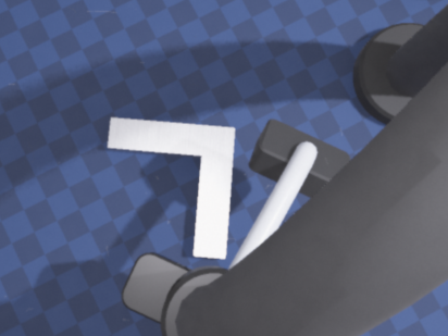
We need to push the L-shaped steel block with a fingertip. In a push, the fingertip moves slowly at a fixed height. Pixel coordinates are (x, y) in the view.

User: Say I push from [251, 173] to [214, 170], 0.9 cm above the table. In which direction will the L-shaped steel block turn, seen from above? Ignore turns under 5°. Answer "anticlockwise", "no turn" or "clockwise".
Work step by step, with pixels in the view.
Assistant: In the view, it goes mostly left.
The center of mass is at [189, 168].
The push's line passes through the center of mass.
Pushing left, through the center of mass, slides it with almost no turn.
Answer: no turn
